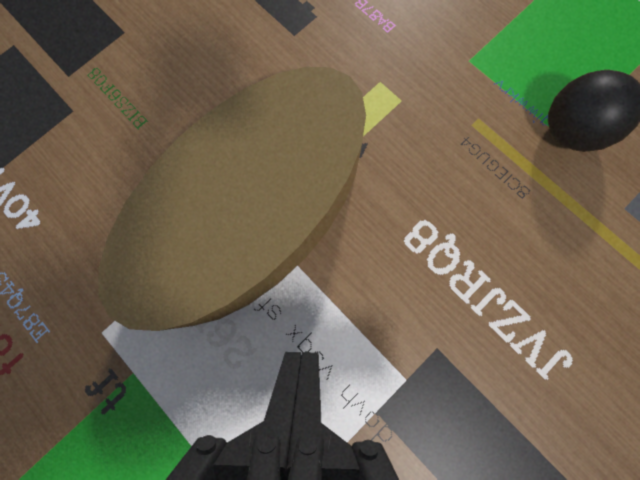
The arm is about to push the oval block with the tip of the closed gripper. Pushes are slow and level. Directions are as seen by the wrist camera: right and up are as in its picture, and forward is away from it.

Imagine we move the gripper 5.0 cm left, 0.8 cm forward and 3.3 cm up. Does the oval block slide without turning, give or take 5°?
No

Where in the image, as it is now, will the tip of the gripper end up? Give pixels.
[177, 278]

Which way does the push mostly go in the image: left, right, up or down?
left

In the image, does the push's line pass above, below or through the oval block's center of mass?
Below it

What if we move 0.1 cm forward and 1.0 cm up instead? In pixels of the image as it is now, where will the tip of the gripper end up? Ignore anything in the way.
[302, 343]

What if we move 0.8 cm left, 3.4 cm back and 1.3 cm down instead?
[266, 463]

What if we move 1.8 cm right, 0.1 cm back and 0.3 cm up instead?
[351, 362]
